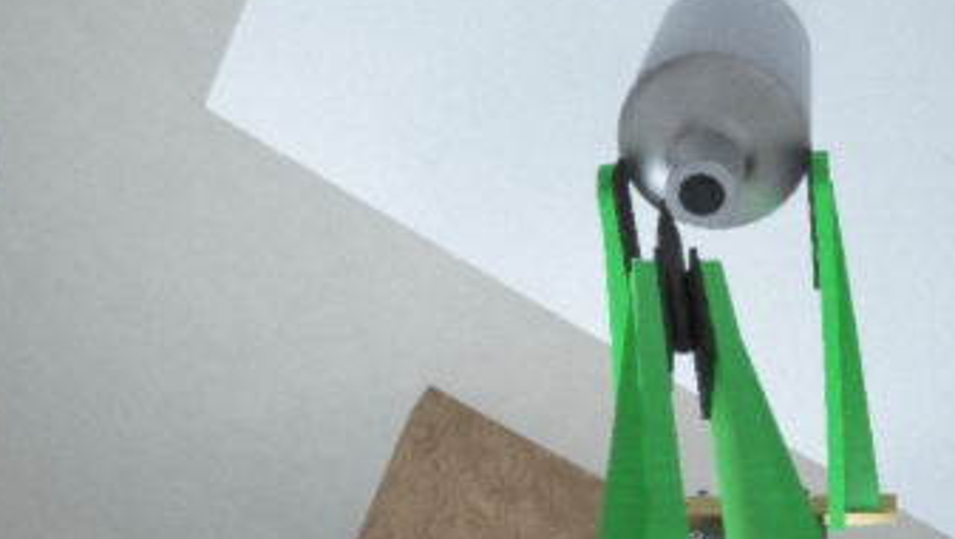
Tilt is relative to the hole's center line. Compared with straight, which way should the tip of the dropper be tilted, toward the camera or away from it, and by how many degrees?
Toward the camera, 3°
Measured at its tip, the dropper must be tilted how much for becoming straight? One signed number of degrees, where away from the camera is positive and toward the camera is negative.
-3°
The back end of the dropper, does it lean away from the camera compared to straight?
No
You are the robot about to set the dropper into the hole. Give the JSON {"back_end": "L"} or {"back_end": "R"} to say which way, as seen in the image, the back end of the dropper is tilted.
{"back_end": "R"}
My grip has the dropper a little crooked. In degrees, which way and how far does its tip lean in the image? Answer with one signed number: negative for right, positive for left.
11°
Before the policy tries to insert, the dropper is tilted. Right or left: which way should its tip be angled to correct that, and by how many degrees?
Right, 11 degrees
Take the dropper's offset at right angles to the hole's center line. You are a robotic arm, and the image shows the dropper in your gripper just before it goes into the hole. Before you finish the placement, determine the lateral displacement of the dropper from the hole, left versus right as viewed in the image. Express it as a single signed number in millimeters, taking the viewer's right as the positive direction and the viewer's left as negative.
-8.3 mm
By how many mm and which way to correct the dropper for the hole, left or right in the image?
8.3 mm right
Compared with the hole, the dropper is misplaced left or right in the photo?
Left
